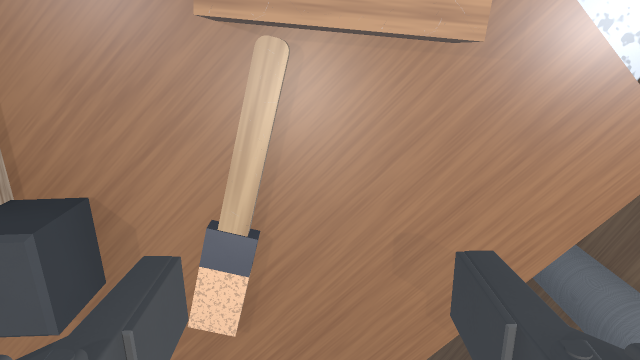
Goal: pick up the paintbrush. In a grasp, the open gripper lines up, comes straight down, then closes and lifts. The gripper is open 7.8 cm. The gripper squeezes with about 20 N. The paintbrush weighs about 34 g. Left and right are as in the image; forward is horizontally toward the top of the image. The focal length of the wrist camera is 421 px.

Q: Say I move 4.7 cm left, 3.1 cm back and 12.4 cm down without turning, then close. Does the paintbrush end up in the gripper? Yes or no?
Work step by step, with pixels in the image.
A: Open fingertips: (171, 221) and (303, 219)
Their height above the table: 0.9 cm
Way in: clear.
The fingers overlap it by 0.4 cm from their tips.
Width at the pads: 2.9 cm
Once gripped, the pads press on it about 10° from head-on.
Weight: about 34 g
Center of mass: (237, 214), 0.6 cm horizontally from the middle of where it's gripped
The pads can hold that.
Answer: Yes
